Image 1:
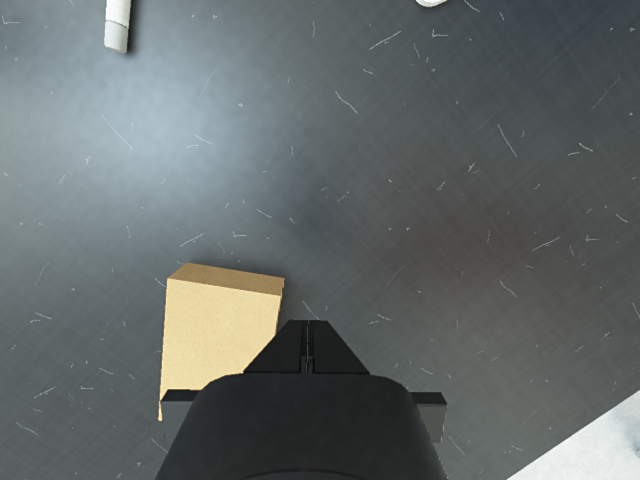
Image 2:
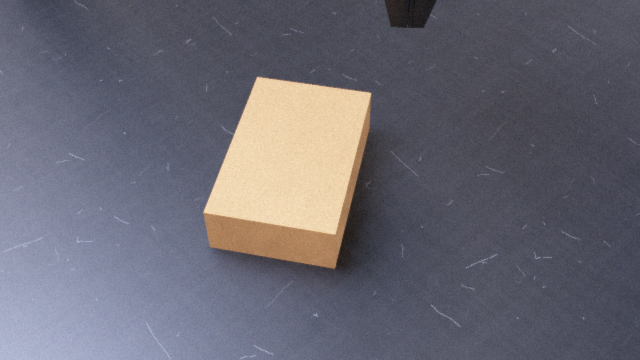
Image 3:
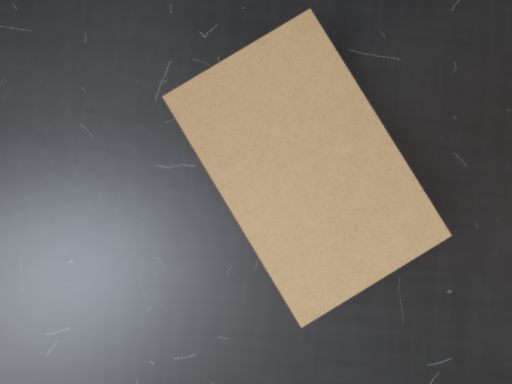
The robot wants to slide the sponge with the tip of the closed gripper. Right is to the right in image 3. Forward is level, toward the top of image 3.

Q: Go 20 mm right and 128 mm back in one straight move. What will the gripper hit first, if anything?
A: Nothing
